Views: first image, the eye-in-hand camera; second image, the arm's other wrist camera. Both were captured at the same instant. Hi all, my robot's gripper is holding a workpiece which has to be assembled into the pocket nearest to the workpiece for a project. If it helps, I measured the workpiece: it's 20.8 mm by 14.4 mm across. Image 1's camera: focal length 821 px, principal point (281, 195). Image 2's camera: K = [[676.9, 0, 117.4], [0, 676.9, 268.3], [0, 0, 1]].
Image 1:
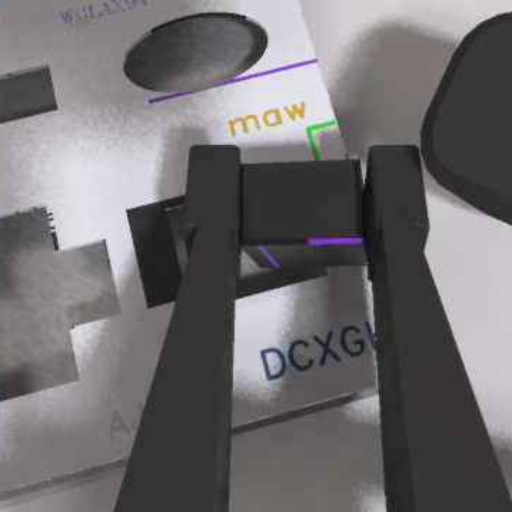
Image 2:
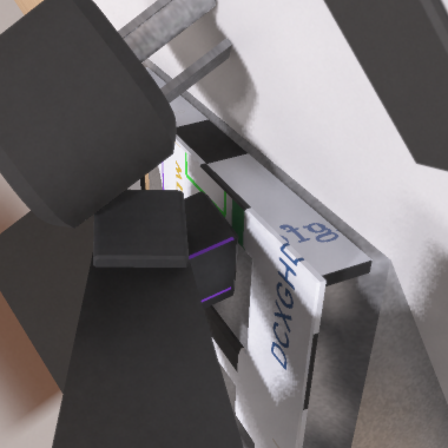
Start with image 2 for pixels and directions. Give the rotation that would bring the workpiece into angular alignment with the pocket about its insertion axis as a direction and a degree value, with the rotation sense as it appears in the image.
anticlockwise 15 deg
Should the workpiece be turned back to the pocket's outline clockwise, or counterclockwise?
counterclockwise
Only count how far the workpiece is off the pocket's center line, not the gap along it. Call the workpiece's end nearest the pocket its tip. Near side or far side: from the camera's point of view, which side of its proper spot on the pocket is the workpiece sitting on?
Near side
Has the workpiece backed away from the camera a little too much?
No
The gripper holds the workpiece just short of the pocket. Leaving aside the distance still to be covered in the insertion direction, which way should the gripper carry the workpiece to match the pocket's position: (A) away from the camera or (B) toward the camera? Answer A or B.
A
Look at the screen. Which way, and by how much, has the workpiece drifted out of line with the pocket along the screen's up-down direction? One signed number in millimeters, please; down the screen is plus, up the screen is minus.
-9 mm
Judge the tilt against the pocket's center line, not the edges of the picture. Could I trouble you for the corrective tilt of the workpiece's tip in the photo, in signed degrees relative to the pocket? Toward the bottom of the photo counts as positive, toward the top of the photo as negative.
+7°
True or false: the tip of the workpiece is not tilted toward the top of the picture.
False
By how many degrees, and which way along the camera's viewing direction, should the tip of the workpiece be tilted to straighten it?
4° away from the camera
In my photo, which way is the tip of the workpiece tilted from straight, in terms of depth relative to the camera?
Toward the camera
